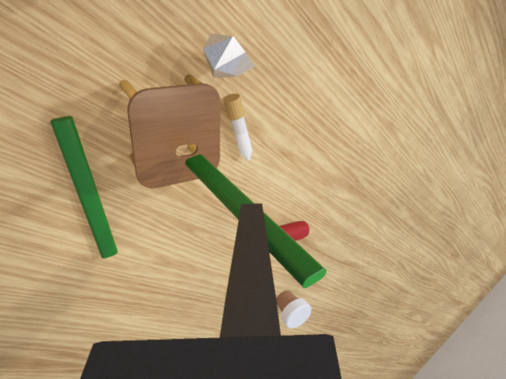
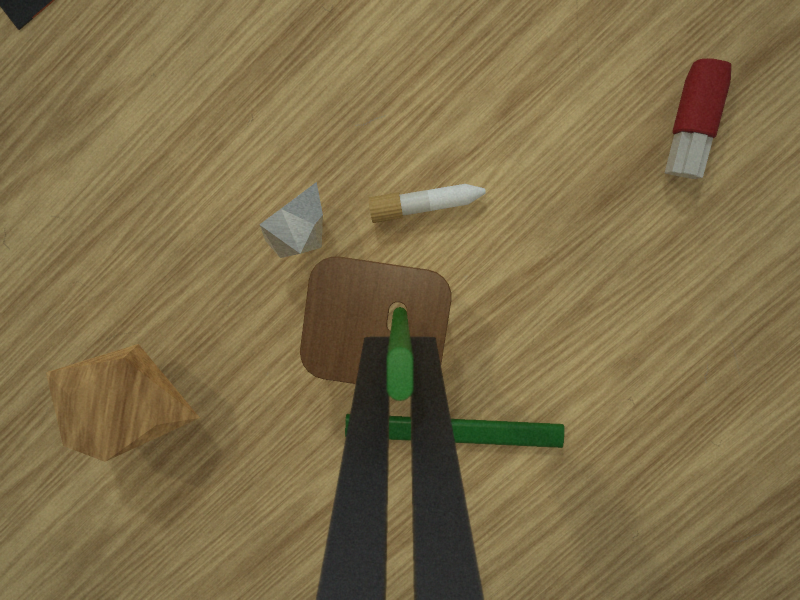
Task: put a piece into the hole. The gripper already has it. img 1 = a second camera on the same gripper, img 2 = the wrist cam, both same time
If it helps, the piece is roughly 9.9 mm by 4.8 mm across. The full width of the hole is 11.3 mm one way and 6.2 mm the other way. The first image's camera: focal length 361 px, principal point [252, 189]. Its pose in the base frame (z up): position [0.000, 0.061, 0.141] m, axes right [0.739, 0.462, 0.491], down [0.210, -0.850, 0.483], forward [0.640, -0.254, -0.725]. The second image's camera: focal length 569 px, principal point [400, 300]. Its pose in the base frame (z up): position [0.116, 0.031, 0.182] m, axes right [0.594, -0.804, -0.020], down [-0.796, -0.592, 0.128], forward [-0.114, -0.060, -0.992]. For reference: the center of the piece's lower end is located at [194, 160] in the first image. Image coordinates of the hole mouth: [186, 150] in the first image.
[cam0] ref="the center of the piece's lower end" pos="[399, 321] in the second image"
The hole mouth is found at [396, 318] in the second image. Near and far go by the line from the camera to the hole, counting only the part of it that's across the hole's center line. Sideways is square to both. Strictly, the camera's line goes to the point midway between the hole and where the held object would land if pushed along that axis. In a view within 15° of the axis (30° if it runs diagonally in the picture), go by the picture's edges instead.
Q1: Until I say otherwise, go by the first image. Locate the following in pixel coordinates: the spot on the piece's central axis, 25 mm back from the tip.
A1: [218, 184]
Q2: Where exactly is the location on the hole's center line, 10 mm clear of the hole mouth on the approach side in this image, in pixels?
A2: [194, 159]
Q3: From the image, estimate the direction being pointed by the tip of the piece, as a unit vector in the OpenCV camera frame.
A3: [-0.54, -0.48, 0.69]
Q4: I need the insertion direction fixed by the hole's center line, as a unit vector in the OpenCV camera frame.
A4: [-0.49, -0.48, 0.72]
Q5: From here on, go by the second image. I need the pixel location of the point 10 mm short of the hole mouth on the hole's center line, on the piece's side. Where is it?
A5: [396, 322]
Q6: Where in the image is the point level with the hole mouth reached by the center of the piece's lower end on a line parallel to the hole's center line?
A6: [400, 317]
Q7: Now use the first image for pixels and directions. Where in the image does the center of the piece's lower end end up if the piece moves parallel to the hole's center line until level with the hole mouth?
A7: [187, 152]
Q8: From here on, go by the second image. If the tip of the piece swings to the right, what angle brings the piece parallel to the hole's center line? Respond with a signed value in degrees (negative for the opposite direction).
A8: 1
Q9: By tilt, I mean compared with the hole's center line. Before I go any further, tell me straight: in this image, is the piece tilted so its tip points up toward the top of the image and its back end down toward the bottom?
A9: No
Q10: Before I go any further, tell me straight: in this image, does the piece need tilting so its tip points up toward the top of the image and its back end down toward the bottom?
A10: Yes
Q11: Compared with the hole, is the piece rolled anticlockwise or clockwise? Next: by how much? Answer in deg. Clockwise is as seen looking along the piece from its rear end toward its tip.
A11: anticlockwise, 8°
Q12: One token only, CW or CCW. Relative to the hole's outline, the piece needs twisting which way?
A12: CW
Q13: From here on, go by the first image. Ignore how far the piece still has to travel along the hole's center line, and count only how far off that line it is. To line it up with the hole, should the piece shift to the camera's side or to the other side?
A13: the camera's side
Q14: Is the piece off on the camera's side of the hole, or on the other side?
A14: the other side
